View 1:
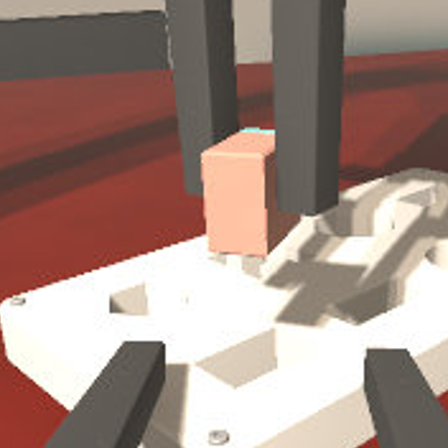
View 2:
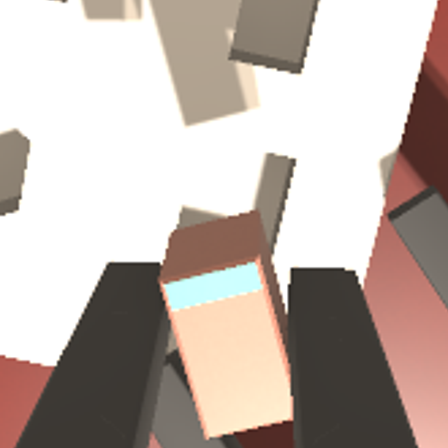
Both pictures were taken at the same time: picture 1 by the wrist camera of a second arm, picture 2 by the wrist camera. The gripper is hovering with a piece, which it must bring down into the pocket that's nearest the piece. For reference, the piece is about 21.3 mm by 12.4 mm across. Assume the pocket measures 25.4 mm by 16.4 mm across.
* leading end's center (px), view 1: (256, 237)
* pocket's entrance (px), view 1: (259, 356)
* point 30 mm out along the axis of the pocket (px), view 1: (253, 228)
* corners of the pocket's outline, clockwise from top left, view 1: (191, 363), (275, 326), (325, 349), (239, 392)
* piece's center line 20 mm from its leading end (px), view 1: (252, 141)
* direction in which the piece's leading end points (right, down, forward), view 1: [0.05, 0.92, 0.38]
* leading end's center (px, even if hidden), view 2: (234, 290)
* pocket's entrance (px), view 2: (229, 222)
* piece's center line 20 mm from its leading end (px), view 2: (231, 350)
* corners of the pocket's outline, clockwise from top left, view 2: (196, 136), (297, 158), (261, 305), (164, 283)
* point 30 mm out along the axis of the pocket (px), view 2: (224, 287)
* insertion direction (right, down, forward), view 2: [0.06, -0.24, 0.97]
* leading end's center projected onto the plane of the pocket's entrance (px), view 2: (238, 227)
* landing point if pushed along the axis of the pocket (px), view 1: (262, 359)

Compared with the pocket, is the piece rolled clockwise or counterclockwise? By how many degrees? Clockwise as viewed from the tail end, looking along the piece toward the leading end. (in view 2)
counterclockwise, 28 deg

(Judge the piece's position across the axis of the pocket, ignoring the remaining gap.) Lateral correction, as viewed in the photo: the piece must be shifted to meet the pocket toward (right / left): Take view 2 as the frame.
Left

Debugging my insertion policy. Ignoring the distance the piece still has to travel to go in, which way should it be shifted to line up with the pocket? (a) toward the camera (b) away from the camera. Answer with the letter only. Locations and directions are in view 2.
a

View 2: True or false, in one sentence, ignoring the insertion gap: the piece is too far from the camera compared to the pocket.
True, it is too far from the camera.

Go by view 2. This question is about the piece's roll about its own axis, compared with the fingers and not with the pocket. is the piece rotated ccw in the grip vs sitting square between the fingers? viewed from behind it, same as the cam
yes

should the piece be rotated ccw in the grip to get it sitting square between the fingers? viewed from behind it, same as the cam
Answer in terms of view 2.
no
